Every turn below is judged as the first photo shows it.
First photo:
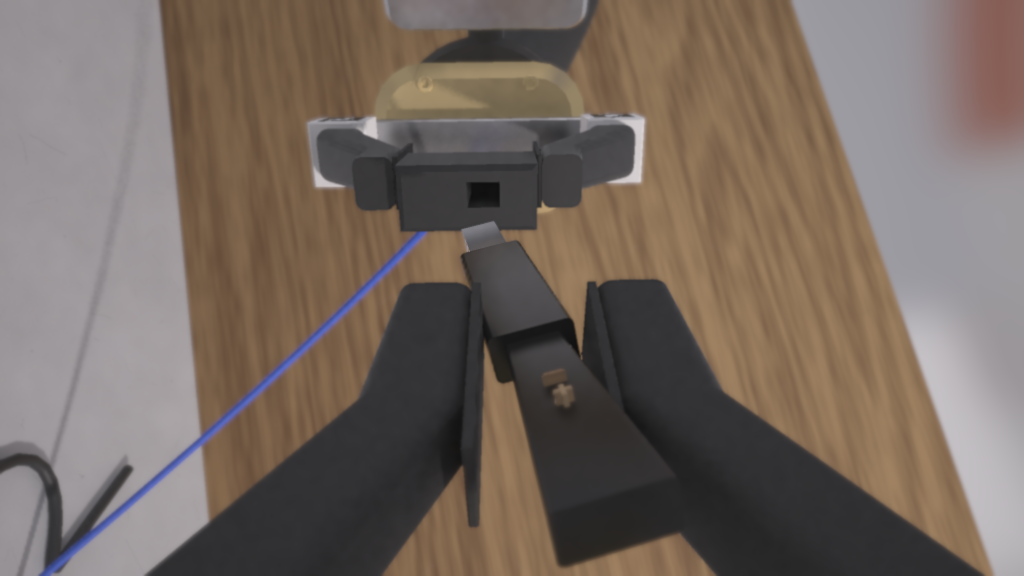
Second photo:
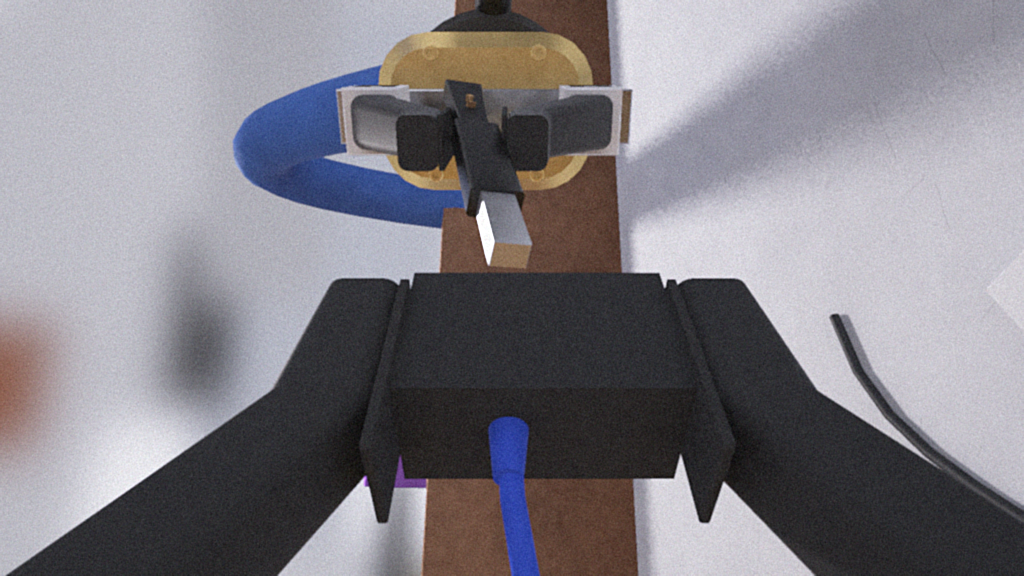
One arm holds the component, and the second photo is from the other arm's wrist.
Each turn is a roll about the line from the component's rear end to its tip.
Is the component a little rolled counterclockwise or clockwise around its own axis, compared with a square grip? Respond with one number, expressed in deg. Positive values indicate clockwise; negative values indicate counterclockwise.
-11.2
